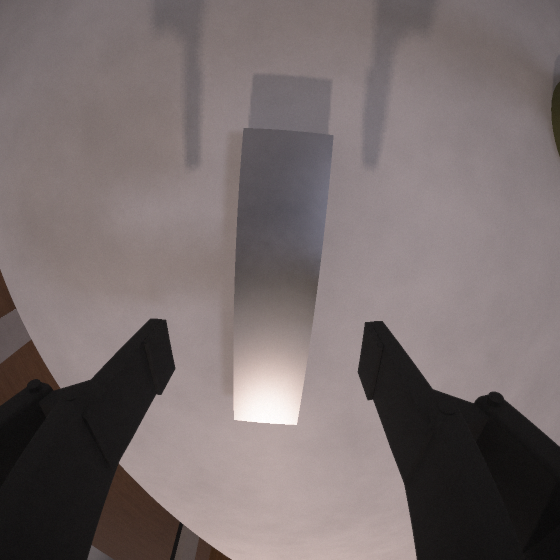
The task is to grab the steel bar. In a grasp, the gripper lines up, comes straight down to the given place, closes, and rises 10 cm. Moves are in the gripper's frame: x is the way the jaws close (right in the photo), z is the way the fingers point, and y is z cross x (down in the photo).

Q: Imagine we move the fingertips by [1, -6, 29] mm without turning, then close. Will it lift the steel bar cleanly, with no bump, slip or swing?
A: No.

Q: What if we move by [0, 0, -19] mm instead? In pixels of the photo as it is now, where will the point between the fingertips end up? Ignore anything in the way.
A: [260, 379]

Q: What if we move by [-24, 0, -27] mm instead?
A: [182, 390]
